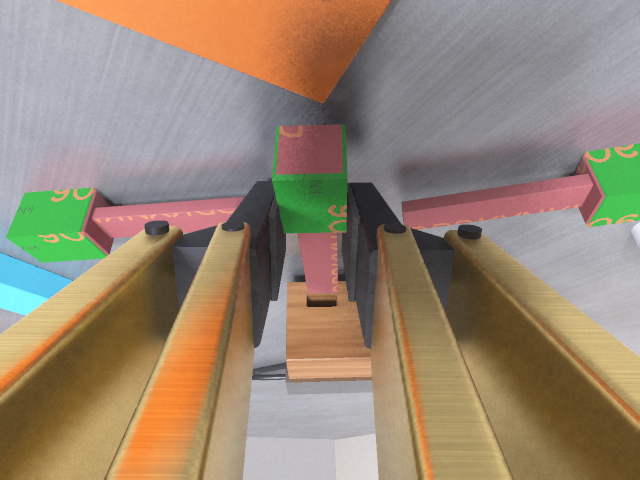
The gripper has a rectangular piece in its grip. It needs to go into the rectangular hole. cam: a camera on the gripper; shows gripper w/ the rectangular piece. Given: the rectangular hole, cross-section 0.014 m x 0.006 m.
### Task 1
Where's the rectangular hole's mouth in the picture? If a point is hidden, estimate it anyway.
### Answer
(321, 300)
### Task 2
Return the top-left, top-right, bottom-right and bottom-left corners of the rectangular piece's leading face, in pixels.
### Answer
(308, 283), (338, 282), (338, 293), (307, 293)
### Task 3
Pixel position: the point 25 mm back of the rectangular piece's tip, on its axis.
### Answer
(320, 260)
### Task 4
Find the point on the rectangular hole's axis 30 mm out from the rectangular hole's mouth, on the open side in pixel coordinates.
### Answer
(324, 271)
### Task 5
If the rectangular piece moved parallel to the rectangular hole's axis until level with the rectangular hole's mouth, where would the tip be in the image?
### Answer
(321, 302)
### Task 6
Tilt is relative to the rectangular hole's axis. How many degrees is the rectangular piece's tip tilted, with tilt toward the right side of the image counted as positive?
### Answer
4°
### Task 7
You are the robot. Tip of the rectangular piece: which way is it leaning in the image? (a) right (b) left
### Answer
a
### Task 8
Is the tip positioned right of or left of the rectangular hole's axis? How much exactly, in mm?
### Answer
0.1 mm right
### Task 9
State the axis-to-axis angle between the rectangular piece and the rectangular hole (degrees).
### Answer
4
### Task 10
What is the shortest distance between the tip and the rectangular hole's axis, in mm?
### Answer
0.7
